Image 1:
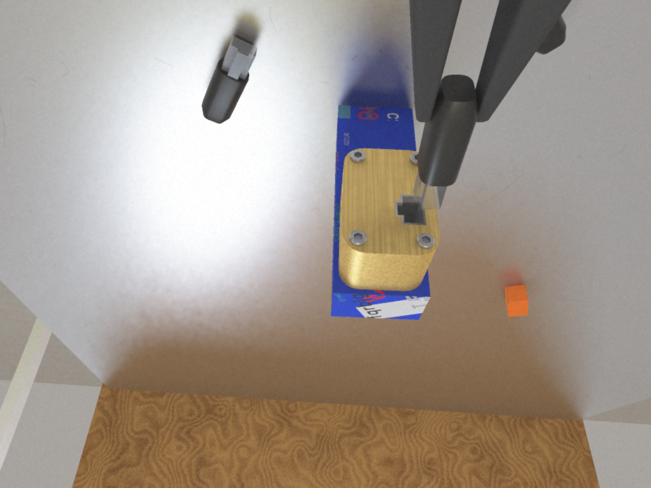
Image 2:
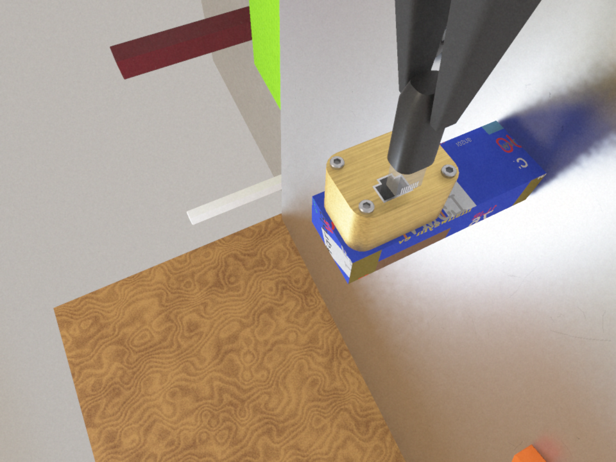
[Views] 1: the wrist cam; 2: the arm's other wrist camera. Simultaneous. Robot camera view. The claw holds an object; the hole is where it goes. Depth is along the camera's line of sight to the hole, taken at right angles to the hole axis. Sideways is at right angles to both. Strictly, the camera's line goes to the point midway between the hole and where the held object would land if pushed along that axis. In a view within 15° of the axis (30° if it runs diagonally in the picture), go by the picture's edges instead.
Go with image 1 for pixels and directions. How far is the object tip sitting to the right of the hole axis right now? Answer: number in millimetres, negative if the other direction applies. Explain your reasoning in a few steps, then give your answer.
Tip at [428, 196], hole at [413, 209]
Gap along the axis ≈ 7.3 mm
Pushed straight in, it lands at [424, 208]
Its miss has a component of 10.8 px to the right
Scale that way ≈ 2.7 px/mm
Offset = 10.8 / 2.7 = 4.0 mm
Final answer: 4.0
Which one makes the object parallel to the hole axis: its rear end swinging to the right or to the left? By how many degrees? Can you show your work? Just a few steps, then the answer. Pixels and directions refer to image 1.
Tip at [428, 196]
30 mm back along its center line: [445, 136]
If it were straight, that would be at [450, 136]
The difference has a component of 4.7 px to the left
At about 3.32 px/mm, that's 4.7 / 3.32 = 1.4 mm
Its rear end leans asin(1.4 / 30) = 3° that way, so its tip points to the right
Final answer: 3° right
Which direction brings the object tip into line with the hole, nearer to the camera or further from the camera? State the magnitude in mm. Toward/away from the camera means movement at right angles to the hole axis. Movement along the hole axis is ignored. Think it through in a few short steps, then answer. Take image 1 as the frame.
Image 1: tip at [428, 196], hole at [413, 209]
Image 2: tip at [403, 185], hole at [392, 188]
Let g be the gap along the axis, d the offset away from image 1's camera, and s the offset to the right in image 1
s ≈ 4.0 mm
In image 1 it looks 6.0 mm out along the axis: 0.62 g + 0.79 d - 0.01 s = 6.0
In image 2 it looks 3.6 mm across the axis (right is positive): 0.9 d + 0.44 s = 3.6
Solving: g = 7.1 mm, d = 2.0 mm
Final answer: 2.0 mm nearer
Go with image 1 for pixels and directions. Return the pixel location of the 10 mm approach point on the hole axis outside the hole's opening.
[418, 192]
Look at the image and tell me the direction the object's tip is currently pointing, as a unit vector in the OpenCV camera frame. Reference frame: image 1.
[0.02, 0.53, 0.85]
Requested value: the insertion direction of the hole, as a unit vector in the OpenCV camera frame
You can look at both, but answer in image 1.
[-0.03, 0.53, 0.85]
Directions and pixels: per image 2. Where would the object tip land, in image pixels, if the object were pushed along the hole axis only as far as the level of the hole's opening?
[400, 196]
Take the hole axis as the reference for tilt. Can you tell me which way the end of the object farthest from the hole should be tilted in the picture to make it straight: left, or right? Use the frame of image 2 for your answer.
Right
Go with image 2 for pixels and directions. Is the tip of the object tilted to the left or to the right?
The tip is tilted to the right.
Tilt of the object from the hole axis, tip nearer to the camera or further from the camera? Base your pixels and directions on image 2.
nearer
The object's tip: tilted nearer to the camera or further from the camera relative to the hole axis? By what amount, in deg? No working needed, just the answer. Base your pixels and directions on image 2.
2° nearer
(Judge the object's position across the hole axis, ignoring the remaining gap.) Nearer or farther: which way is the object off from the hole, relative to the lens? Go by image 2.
Nearer
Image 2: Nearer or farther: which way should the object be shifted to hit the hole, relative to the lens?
Farther
